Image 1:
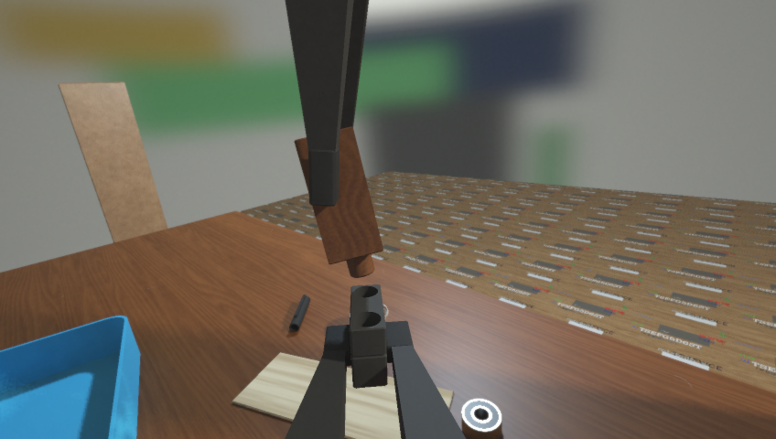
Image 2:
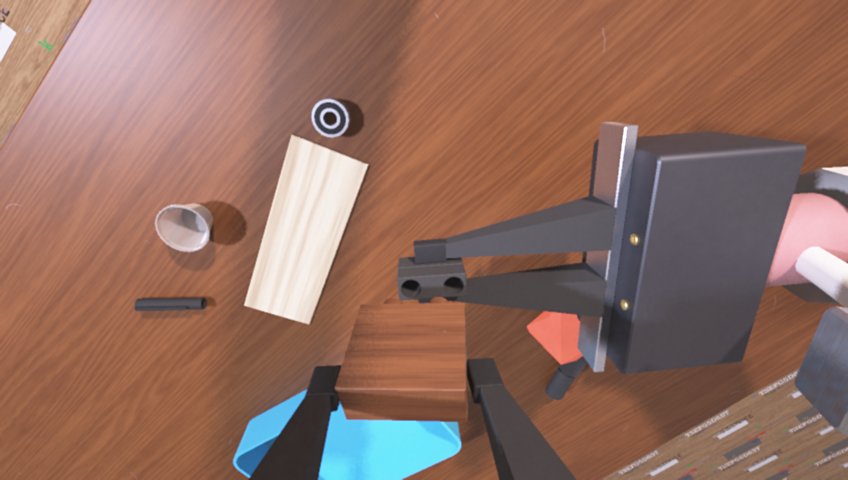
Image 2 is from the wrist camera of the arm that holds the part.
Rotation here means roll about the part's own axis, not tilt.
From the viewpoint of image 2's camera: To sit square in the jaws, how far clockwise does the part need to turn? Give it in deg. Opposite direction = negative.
+6
